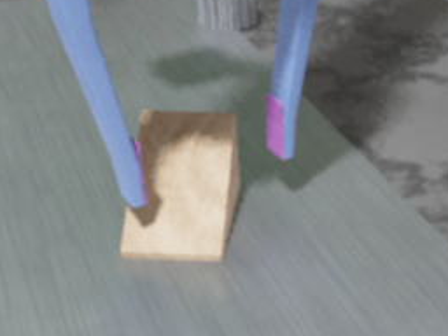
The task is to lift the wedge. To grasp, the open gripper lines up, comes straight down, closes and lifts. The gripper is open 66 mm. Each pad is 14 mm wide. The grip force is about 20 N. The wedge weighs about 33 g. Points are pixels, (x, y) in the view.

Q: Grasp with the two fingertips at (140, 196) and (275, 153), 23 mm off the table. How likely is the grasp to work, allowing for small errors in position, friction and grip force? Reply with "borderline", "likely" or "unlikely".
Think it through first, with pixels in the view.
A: Way in: clear.
The fingers overlap it by 8 mm from their tips.
They meet a corner or a slope.
That's too steep for friction to hold.
Answer: unlikely
